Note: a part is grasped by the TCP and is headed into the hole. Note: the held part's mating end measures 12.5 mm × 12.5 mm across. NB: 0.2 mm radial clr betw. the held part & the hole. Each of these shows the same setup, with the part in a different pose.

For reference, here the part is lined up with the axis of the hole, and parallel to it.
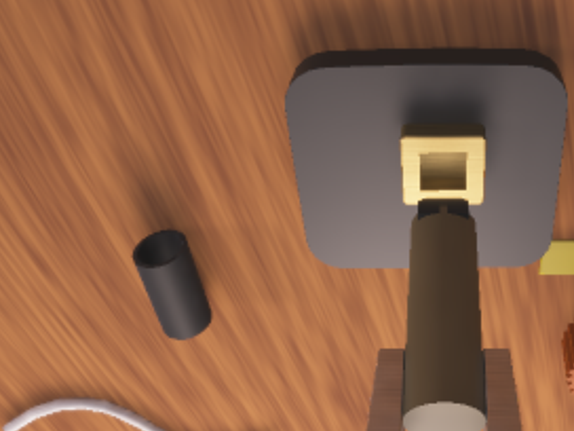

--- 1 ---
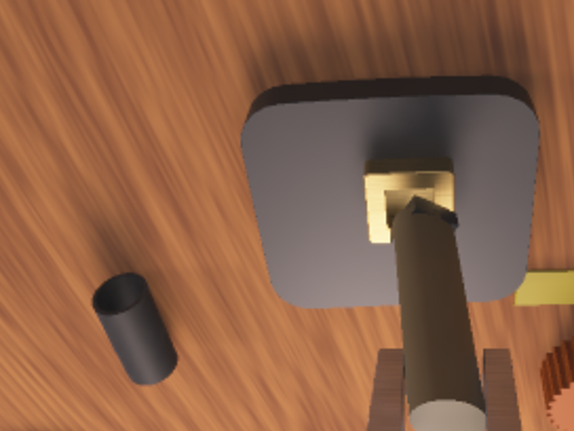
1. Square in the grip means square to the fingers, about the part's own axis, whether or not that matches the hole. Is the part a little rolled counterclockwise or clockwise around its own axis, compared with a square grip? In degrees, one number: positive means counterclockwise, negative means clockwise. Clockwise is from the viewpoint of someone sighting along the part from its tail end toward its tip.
-32
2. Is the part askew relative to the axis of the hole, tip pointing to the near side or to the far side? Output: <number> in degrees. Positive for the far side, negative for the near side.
0

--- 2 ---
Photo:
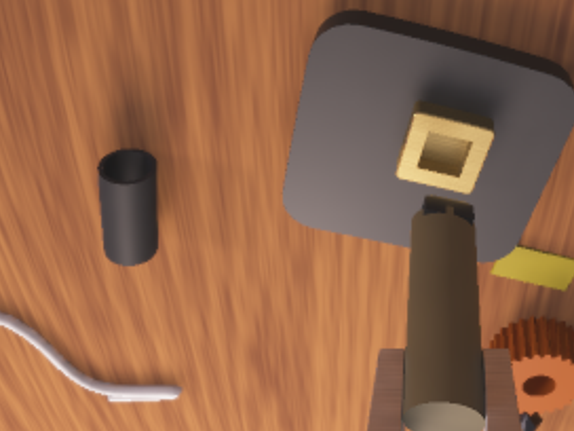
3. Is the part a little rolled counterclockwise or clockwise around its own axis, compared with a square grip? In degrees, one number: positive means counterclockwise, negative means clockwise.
-15
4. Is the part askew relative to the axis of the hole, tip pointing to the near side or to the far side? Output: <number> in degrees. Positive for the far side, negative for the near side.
0

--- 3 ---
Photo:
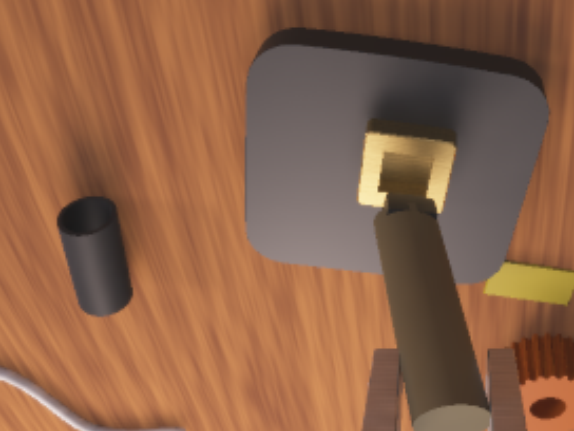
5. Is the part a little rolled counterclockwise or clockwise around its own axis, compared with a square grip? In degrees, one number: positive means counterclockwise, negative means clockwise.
-16
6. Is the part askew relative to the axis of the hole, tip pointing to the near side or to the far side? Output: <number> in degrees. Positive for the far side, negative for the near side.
-2

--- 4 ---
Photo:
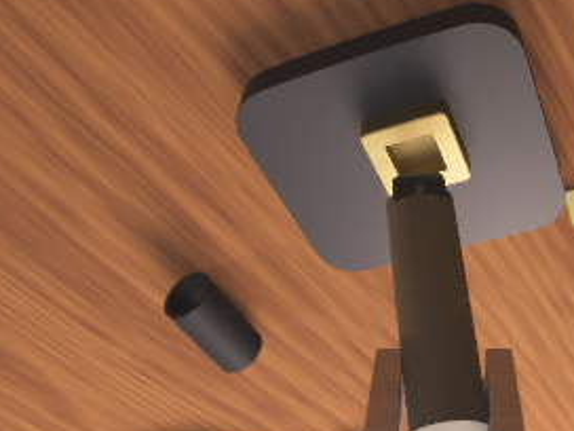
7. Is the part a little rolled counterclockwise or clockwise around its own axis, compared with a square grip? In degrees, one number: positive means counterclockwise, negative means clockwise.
-1
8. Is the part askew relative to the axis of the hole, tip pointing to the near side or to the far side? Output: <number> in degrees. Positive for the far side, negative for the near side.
-7

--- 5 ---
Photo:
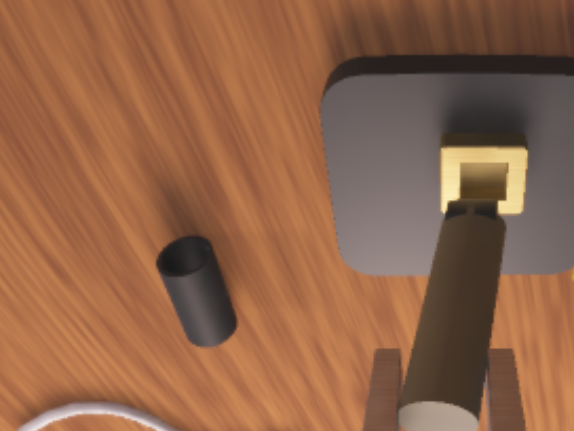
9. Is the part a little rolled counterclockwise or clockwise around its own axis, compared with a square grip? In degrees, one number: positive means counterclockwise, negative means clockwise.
7
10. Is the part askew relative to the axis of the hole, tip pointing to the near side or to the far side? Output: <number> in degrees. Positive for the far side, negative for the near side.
3

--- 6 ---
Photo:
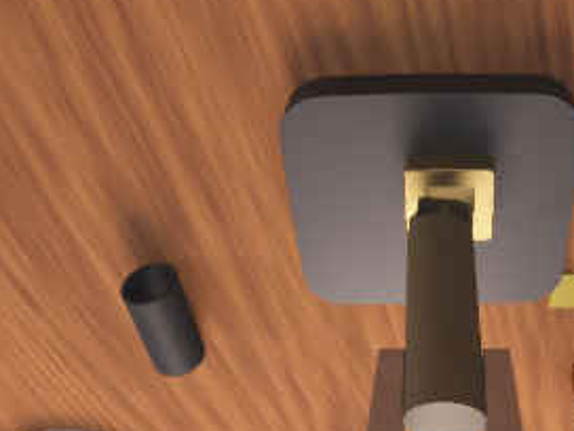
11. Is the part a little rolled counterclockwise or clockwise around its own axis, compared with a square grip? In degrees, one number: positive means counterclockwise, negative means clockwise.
-8
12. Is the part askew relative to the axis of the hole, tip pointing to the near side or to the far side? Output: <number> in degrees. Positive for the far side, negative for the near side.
0

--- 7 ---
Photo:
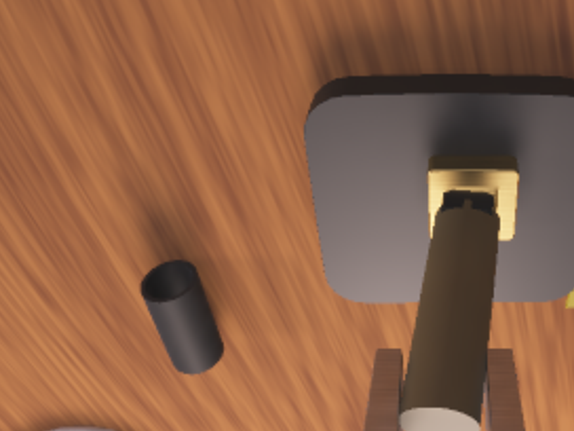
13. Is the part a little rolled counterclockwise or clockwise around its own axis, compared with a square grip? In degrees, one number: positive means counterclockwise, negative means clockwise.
0
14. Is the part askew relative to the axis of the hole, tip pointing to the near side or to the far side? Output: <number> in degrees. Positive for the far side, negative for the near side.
-3
